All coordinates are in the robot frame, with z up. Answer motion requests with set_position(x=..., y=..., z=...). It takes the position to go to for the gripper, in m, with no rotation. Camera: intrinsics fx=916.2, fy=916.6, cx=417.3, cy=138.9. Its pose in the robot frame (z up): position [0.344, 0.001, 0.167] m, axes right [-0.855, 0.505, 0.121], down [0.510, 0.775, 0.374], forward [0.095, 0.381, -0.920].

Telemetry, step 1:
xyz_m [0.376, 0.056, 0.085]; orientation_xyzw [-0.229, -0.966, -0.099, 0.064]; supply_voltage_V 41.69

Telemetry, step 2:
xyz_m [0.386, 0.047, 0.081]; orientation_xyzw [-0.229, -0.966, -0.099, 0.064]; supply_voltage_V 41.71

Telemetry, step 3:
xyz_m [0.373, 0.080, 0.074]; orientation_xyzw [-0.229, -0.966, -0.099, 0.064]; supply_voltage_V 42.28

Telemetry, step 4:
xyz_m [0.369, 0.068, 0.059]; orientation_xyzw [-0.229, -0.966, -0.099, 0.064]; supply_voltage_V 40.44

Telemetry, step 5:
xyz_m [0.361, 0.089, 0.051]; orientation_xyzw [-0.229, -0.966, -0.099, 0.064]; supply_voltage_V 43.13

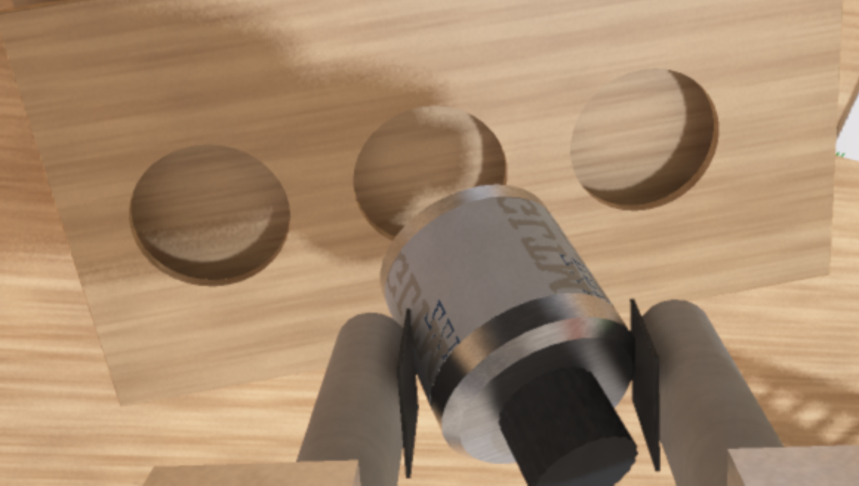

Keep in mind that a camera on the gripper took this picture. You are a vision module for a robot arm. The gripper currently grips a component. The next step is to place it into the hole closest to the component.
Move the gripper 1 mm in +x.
set_position(x=0.362, y=0.089, z=0.051)
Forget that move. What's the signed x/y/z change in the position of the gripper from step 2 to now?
[-0.025, 0.042, -0.030]
